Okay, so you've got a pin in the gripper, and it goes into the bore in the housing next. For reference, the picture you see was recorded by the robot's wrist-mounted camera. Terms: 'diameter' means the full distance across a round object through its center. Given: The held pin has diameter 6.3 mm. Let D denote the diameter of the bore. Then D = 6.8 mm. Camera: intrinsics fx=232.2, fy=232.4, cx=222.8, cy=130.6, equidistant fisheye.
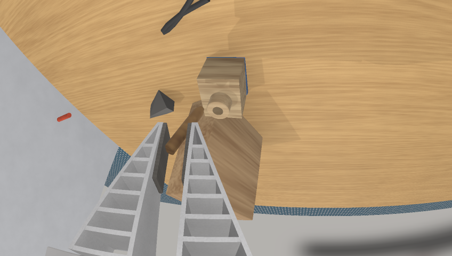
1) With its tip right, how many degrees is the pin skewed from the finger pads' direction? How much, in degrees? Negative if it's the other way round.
+26

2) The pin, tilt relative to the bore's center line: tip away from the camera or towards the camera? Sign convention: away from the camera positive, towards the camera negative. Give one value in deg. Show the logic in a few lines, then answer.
Tip at (201, 108)
30 mm back along its center line: (172, 145)
If it were straight, that would be at (186, 149)
The difference has a component of 2.3 px away from the camera
At about 1.1 px/mm, that's 2.3 / 1.1 = 2.1 mm
Its tail end leans asin(2.1 / 30) = 4° that way, so its tip points towards the camera
So: -4

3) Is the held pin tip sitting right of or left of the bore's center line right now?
Left

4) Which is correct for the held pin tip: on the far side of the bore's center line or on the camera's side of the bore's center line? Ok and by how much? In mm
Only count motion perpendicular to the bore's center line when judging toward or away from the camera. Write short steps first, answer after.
Tip at (201, 108), bore at (217, 111)
Gap along the axis ≈ 8.4 mm
Pushed straight in, it lands at (205, 99)
Its miss has a component of 7.1 px towards the camera
Scale that way ≈ 1.17 px/mm
Offset = 7.1 / 1.17 = 6.1 mm
So: Camera's side, 6.1 mm

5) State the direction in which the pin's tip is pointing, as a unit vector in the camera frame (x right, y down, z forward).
[0.43, -0.68, 0.60]

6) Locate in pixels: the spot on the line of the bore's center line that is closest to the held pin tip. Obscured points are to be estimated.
(214, 120)
